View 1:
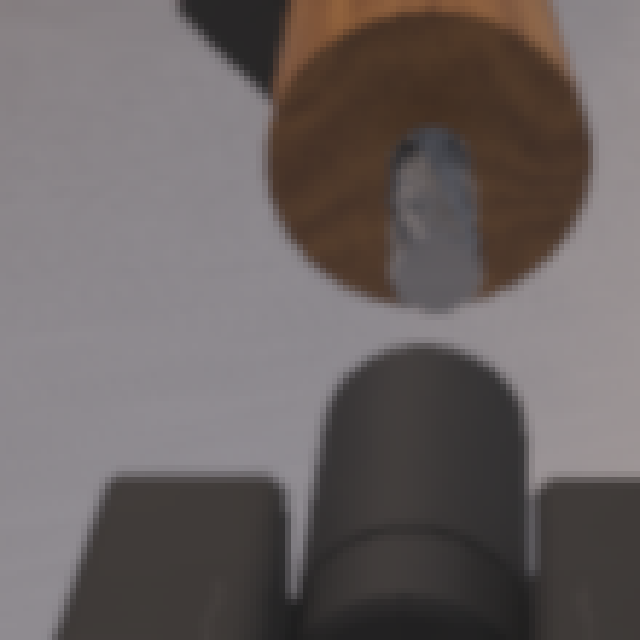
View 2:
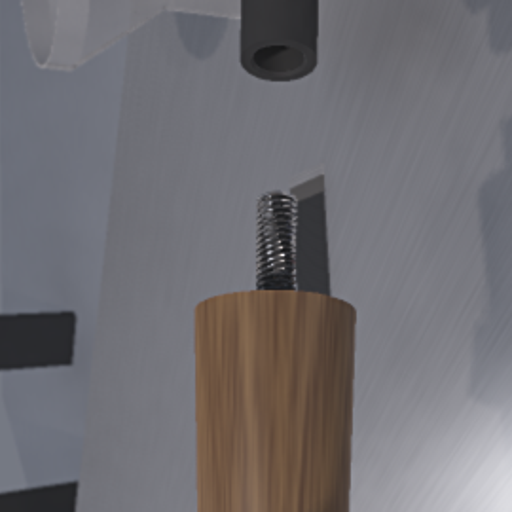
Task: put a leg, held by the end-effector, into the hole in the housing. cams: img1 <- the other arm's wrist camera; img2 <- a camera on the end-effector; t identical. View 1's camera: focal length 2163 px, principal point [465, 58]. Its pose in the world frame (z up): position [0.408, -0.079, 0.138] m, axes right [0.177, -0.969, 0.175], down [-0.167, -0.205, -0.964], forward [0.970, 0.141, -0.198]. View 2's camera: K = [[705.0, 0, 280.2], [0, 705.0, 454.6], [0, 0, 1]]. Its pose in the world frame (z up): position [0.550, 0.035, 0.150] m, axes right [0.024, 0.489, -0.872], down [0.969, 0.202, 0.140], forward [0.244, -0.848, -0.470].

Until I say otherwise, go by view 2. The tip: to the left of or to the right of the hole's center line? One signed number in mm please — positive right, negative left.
0.0
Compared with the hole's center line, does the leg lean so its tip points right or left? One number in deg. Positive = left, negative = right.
0
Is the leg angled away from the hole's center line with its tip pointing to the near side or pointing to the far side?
Far side
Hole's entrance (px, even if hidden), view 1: [424, 435]
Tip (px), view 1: [436, 276]
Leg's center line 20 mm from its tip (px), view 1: [428, 145]
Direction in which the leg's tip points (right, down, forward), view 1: [0.04, 0.38, -0.92]
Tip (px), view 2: [276, 198]
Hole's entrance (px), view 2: [278, 61]
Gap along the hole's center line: 20.0 mm
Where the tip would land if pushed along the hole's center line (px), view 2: [278, 61]
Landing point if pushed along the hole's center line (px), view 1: [425, 435]
